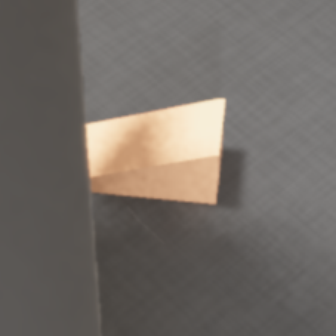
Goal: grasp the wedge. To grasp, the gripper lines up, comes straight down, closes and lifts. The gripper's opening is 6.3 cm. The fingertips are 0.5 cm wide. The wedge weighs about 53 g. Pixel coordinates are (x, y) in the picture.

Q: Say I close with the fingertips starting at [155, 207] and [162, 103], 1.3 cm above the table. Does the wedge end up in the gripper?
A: Yes
